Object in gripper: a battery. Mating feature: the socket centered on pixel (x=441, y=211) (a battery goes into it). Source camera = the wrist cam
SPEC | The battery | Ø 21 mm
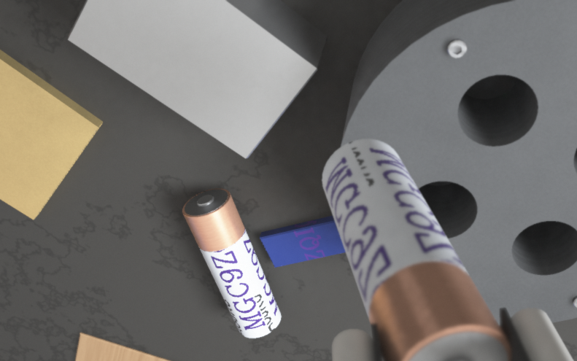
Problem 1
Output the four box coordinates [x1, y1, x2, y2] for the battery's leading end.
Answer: [322, 138, 401, 210]
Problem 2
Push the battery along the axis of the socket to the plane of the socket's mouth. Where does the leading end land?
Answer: (370, 115)
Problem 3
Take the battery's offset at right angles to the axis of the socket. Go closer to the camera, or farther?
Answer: Farther.
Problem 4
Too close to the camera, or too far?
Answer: Too close.
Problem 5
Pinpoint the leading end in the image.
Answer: (362, 175)
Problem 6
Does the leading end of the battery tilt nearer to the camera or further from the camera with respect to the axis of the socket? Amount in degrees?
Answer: 2° further
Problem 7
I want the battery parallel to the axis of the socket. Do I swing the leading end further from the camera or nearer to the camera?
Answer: nearer
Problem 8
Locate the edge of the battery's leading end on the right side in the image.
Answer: (401, 170)
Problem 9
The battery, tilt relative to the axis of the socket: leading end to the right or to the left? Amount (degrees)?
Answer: 17° left
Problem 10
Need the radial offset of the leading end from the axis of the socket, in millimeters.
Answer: 41
